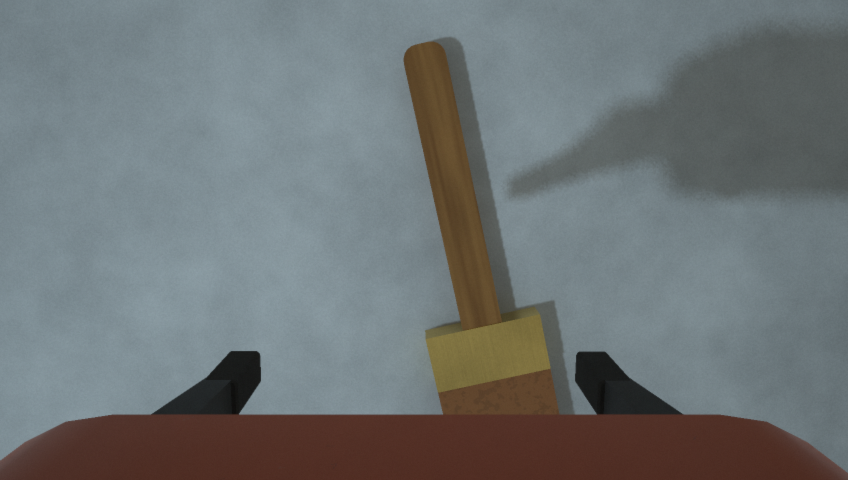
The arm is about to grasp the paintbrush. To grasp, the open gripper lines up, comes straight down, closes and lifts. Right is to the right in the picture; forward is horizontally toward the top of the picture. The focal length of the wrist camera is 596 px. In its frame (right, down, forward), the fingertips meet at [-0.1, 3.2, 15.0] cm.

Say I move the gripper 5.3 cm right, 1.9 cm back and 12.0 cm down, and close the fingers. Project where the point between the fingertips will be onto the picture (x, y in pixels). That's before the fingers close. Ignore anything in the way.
[535, 310]

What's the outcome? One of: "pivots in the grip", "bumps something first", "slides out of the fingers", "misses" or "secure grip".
secure grip

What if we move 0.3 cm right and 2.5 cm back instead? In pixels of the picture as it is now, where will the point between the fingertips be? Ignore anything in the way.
[429, 457]

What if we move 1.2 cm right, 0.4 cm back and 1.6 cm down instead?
[462, 357]
